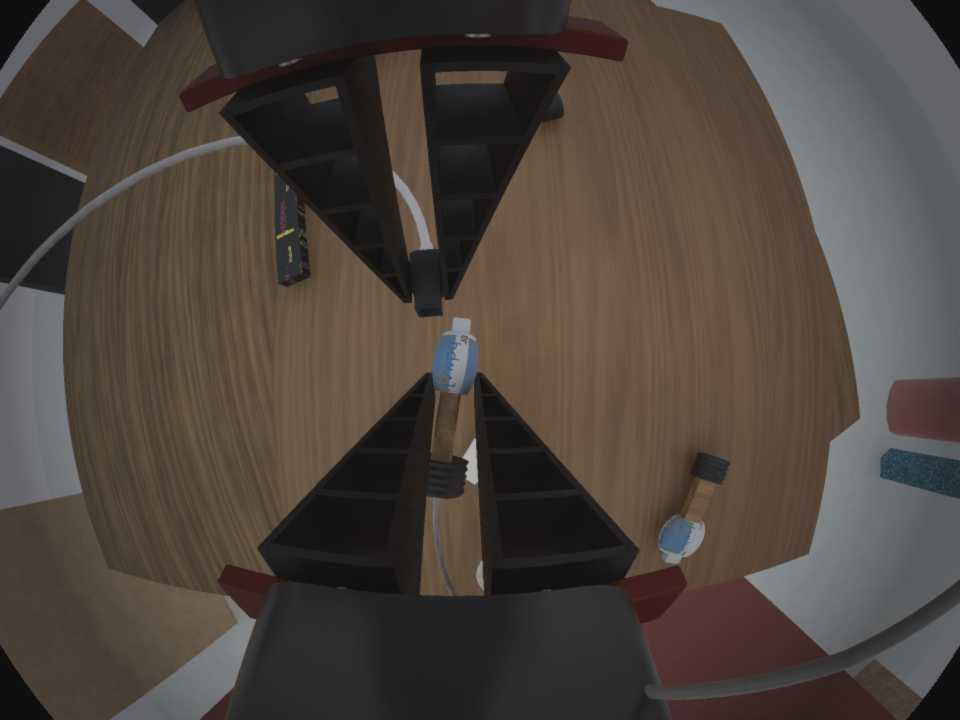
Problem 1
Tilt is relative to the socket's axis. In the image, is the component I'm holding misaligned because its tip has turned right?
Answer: Yes
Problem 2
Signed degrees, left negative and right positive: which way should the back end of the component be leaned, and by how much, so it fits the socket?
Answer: +13°
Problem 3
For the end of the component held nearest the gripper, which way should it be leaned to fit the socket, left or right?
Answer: right
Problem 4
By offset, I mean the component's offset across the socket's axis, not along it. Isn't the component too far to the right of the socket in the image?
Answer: Yes
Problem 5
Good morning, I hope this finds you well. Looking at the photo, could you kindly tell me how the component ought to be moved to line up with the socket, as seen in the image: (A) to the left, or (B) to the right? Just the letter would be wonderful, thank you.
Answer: A
